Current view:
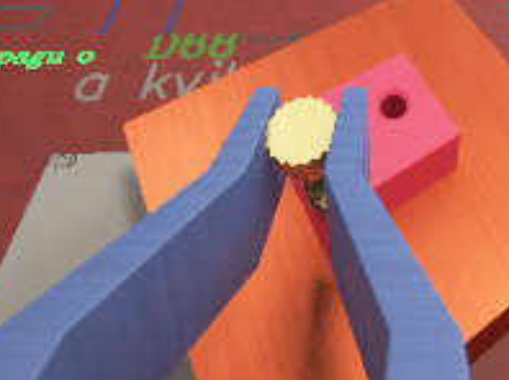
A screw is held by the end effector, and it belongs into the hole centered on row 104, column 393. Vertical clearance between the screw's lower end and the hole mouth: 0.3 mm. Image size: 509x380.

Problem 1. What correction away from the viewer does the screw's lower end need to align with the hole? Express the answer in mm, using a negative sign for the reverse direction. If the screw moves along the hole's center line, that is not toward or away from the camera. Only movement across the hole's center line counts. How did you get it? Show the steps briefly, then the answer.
Tip at (321, 197), hole at (393, 104)
Gap along the axis ≈ 0.3 mm
Pushed straight in, it lands at (321, 198)
Its miss has a component of 81.2 px toward the viewer
Scale that way ≈ 3.88 px/mm
Offset = 81.2 / 3.88 = 20.9 mm
So: 20.9
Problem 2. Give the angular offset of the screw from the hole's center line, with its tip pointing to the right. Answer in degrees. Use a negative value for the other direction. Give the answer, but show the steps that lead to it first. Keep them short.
Tip at (321, 197)
30 mm back along its center line: (302, 131)
If it were straight, that would be at (309, 129)
The difference has a component of 7.7 px to the left
At about 5.15 px/mm, that's 7.7 / 5.15 = 1.5 mm
Its back end leans asin(1.5 / 30) = 3° that way, so its tip points to the right
So: 3
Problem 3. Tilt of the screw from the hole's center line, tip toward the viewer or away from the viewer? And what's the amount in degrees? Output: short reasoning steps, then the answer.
Tip at (321, 197)
30 mm back along its center line: (302, 131)
If it were straight, that would be at (309, 129)
The difference has a component of 0.4 px toward the viewer
At about 4.65 px/mm, that's 0.4 / 4.65 = 0.1 mm
Its back end leans asin(0.1 / 30) = 0° that way
So: 0 degrees
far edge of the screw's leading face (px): (321, 185)
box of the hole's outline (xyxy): [379, 92, 406, 116]
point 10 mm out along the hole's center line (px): (392, 82)
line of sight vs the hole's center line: 31 degrees
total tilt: 3 degrees
